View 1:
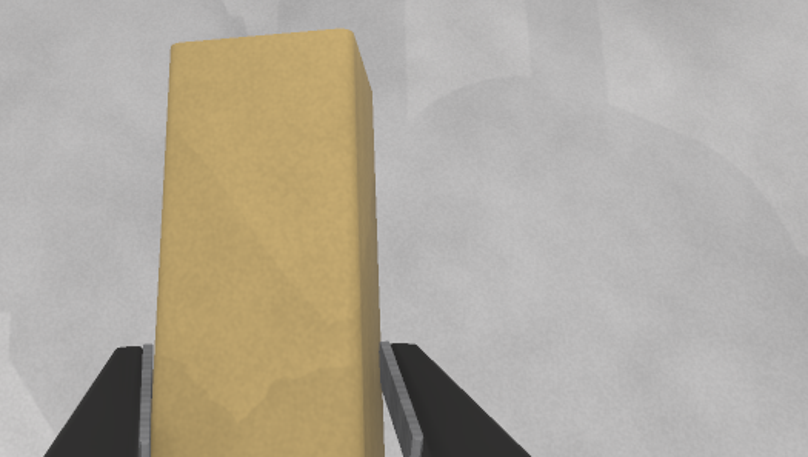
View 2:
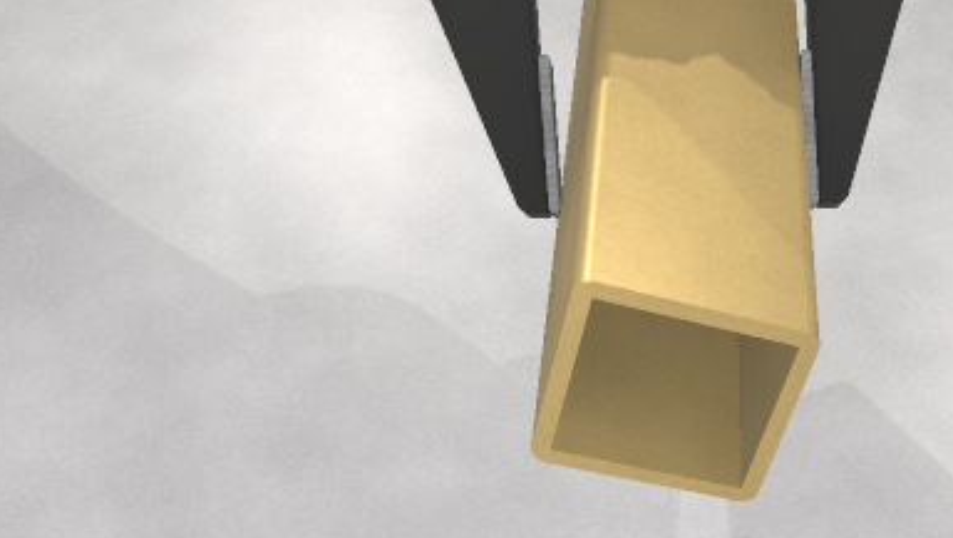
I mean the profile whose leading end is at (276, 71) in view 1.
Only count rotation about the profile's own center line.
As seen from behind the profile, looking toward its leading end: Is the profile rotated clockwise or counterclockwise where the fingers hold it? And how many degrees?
Counterclockwise, 17.4°
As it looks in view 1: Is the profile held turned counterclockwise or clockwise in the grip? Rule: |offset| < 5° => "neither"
Counterclockwise
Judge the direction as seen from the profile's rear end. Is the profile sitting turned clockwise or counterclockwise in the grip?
Counterclockwise
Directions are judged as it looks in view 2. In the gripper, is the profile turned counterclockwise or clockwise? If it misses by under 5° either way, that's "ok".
Clockwise
